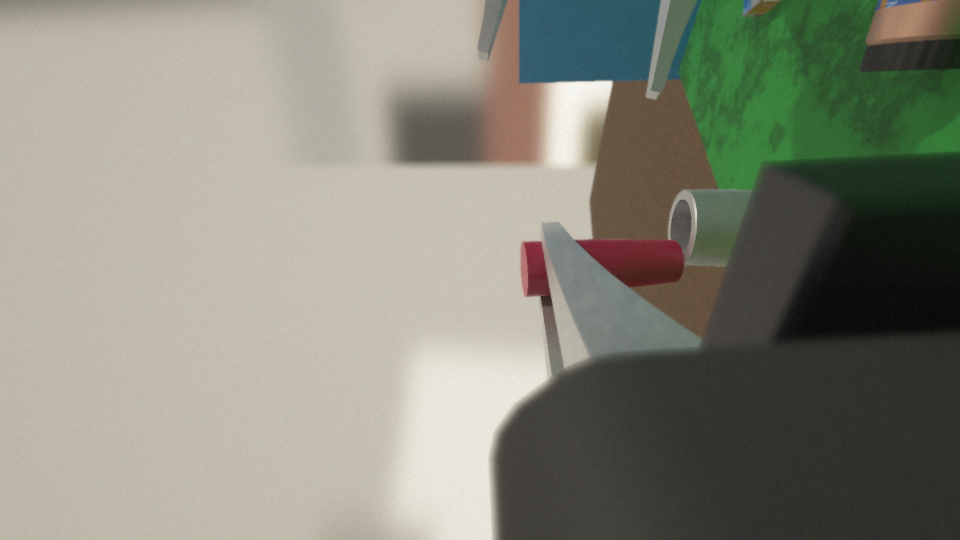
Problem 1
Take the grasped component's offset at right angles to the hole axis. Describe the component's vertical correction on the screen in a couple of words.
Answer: Move it up

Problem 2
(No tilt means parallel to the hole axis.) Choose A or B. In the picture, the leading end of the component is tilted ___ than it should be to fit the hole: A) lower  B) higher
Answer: B

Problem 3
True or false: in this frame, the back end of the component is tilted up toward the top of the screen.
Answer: False

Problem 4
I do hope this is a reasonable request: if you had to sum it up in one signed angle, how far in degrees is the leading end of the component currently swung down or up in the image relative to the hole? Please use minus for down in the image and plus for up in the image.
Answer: +4°

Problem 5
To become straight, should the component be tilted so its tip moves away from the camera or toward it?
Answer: It should be tilted so its tip moves toward the camera.
